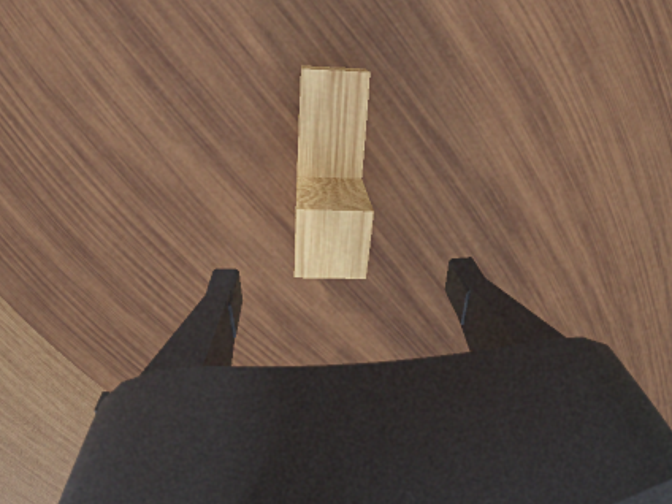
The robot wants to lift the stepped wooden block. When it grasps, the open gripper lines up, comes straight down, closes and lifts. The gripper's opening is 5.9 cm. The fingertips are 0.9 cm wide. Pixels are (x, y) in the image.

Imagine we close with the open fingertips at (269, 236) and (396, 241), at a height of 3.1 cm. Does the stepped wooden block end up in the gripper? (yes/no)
yes
